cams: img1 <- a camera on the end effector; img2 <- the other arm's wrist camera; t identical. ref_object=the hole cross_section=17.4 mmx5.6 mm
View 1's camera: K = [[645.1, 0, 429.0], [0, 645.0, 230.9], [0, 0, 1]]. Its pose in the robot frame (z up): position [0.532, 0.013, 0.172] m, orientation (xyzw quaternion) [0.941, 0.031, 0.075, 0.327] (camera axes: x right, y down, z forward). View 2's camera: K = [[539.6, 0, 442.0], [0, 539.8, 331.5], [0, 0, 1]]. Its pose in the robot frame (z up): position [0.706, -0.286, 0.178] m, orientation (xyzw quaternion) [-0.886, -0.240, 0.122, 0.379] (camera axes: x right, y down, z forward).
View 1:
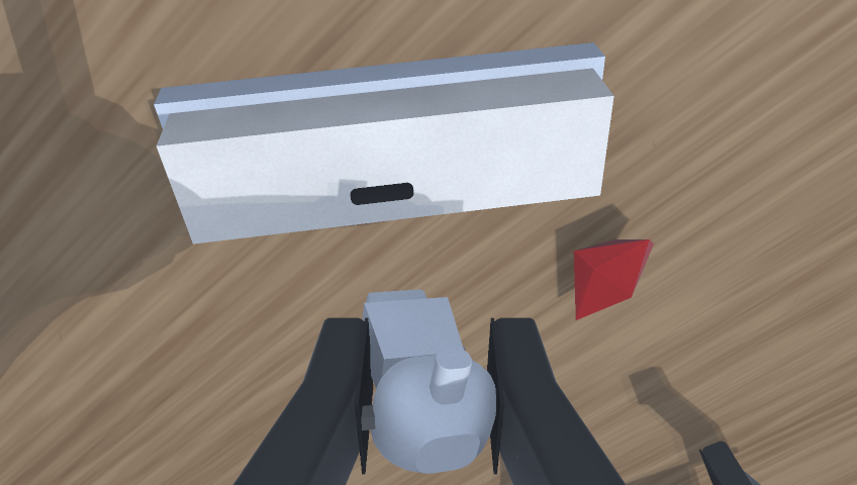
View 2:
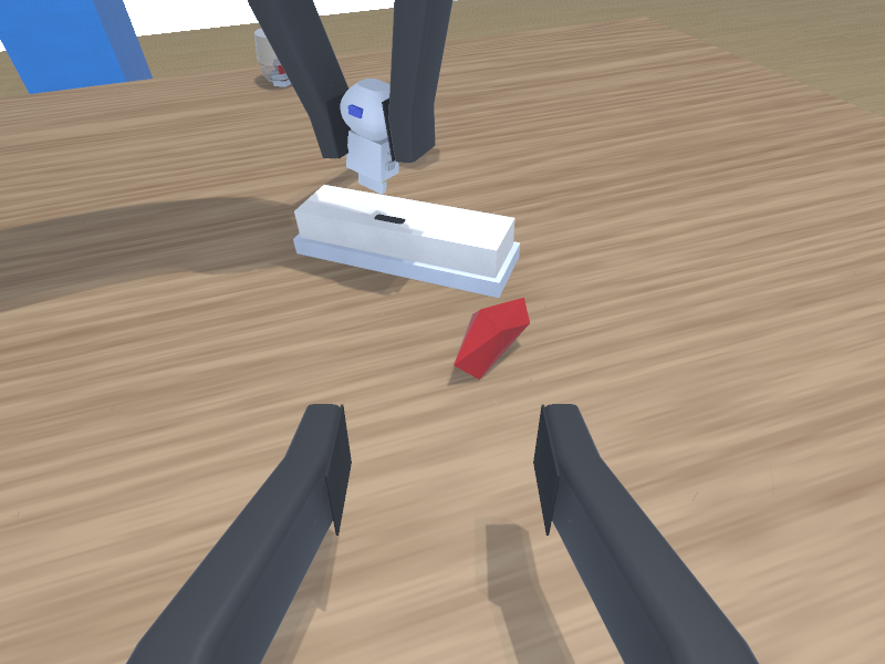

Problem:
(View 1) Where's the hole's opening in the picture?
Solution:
(382, 193)

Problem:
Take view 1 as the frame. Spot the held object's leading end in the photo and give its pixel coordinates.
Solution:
(395, 295)

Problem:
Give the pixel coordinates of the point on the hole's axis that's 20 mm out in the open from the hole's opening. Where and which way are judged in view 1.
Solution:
(387, 239)

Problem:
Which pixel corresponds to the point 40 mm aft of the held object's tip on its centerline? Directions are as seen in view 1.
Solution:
(436, 420)

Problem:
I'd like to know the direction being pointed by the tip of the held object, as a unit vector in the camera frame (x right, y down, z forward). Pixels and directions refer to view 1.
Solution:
[-0.26, -0.58, 0.77]

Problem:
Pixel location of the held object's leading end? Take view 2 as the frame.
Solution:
(372, 187)

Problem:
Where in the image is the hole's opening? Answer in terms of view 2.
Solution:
(389, 219)

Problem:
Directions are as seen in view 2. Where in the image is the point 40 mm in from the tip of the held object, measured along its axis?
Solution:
(373, 104)

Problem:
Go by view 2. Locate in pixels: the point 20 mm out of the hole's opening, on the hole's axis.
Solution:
(385, 184)

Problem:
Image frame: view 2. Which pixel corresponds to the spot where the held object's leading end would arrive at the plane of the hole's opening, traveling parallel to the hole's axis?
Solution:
(378, 233)

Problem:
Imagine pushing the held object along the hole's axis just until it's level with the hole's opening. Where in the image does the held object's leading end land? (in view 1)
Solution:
(387, 233)

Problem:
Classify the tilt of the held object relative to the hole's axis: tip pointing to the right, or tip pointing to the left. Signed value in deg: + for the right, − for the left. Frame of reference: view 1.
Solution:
-8

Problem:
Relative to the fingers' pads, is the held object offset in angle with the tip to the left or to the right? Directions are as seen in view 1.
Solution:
Left

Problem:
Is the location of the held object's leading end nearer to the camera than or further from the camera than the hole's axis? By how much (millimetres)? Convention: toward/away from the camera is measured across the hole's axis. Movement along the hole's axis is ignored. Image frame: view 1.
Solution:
Further, 14.1 mm

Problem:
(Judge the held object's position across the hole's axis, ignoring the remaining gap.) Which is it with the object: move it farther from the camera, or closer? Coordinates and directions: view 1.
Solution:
Move it closer to the camera, 14.1 mm.

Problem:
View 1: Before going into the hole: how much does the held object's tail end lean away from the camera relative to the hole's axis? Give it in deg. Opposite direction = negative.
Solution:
-2

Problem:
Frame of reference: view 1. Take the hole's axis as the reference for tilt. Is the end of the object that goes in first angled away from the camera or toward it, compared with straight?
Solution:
away

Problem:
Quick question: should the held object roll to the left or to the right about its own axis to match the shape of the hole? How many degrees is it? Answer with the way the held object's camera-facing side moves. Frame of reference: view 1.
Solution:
Left, 12°

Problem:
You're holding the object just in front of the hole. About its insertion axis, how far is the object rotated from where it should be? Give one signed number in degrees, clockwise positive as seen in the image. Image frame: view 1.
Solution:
+12°

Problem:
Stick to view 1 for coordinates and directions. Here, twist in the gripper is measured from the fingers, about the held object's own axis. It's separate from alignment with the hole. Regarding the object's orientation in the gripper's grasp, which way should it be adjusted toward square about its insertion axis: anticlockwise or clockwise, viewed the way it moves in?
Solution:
Anticlockwise

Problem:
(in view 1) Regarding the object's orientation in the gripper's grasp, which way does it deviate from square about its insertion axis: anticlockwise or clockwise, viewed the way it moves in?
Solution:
Clockwise

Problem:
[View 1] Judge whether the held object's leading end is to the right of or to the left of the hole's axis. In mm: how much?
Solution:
Right, 0.3 mm

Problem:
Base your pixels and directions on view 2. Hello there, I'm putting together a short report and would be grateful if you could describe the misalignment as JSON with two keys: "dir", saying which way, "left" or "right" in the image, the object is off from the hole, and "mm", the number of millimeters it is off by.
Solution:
{"dir": "left", "mm": 6.9}

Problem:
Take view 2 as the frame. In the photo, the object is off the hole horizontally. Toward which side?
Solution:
The left side
